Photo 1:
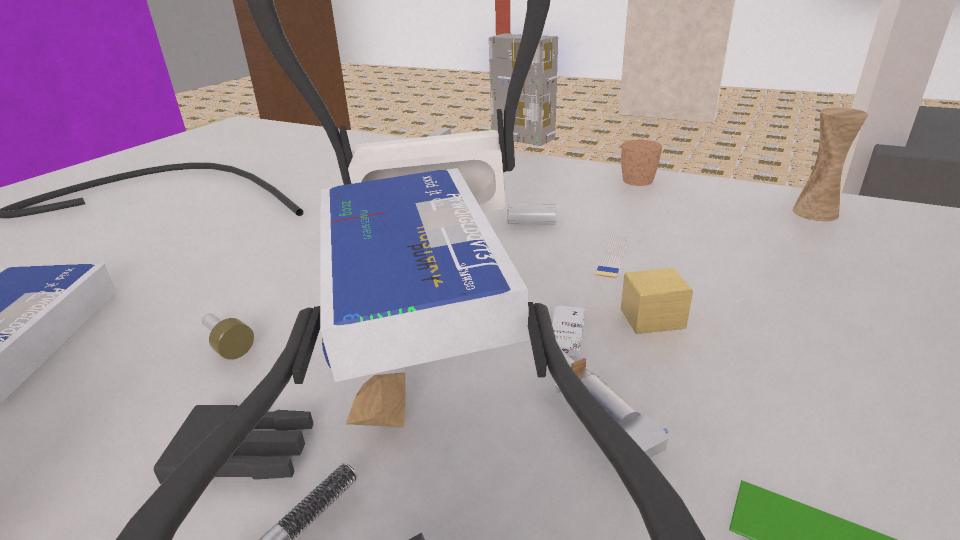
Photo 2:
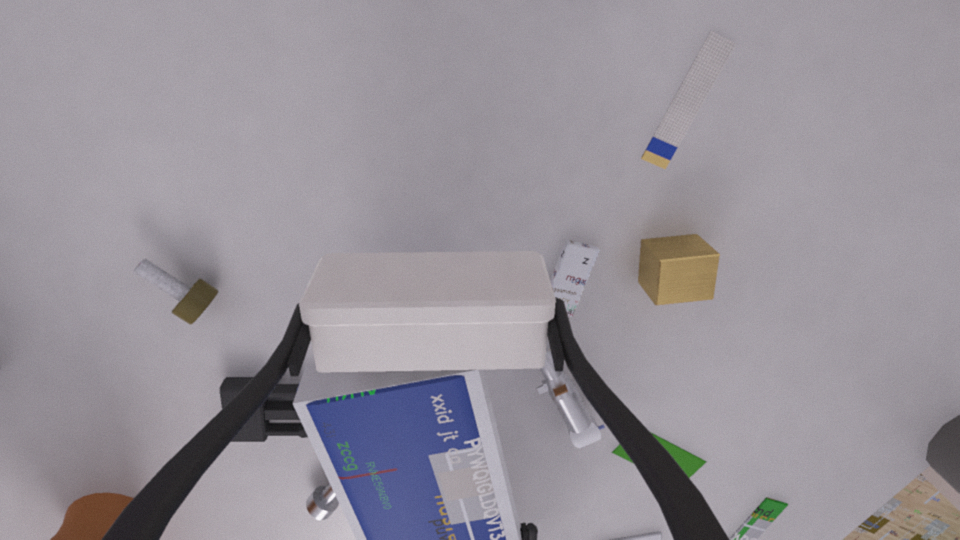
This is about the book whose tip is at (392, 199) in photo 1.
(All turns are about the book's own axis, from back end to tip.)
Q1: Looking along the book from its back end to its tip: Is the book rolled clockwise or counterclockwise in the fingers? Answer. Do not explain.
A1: Counterclockwise

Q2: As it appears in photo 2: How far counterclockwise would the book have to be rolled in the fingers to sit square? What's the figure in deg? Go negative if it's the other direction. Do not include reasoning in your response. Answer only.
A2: 5
